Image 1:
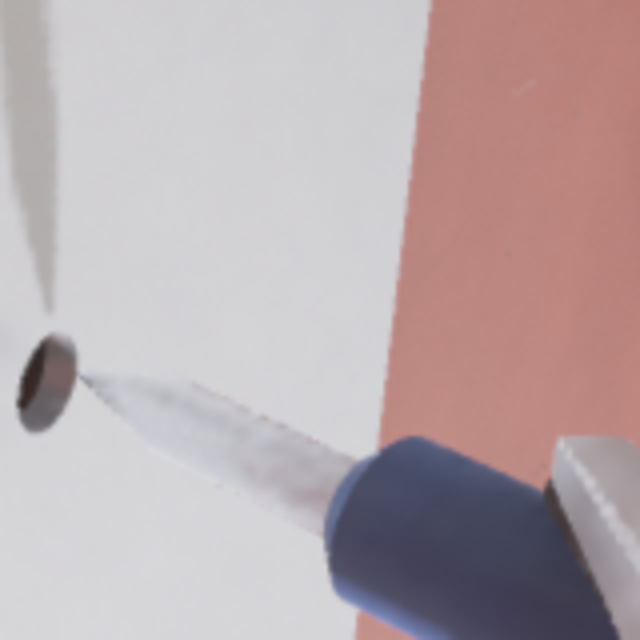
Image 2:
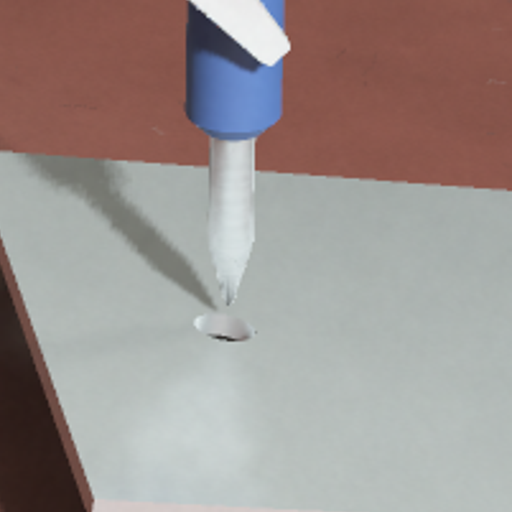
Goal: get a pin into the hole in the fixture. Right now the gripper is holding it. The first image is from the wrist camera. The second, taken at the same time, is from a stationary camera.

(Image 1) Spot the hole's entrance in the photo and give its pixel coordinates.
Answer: (47, 382)
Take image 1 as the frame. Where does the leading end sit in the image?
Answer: (82, 373)
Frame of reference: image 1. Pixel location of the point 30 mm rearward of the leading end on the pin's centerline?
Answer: (450, 551)
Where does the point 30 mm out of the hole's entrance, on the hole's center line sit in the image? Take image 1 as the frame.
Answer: (450, 513)
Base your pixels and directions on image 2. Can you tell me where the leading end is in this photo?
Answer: (228, 303)
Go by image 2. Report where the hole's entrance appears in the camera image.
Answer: (224, 327)
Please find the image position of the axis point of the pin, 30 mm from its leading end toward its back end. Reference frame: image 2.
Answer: (233, 75)
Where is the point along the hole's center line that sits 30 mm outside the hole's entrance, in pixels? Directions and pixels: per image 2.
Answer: (267, 95)
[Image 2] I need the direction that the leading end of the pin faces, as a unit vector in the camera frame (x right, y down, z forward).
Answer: [-0.01, 0.92, 0.40]
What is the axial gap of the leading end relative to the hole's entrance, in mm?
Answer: 2.5 mm
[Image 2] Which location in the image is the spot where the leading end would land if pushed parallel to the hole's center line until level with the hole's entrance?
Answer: (225, 323)
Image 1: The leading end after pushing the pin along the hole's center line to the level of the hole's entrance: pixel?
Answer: (51, 364)
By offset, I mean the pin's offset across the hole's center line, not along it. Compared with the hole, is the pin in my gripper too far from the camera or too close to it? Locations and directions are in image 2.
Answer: It's too far from the camera.
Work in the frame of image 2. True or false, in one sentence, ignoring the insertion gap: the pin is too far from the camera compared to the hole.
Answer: True, it is too far from the camera.
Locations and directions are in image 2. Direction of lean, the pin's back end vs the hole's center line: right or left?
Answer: left
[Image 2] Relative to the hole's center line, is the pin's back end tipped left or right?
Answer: left
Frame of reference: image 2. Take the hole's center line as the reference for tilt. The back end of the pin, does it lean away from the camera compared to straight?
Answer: No
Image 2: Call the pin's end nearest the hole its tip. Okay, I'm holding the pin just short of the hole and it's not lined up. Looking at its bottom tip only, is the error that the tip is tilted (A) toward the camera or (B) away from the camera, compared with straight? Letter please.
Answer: B
